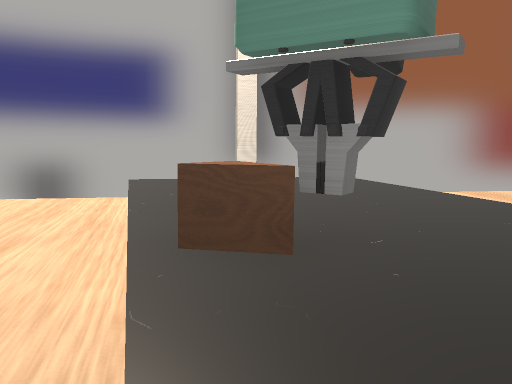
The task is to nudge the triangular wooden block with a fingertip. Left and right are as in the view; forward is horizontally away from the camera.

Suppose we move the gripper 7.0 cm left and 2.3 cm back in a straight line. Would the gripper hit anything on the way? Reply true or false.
true
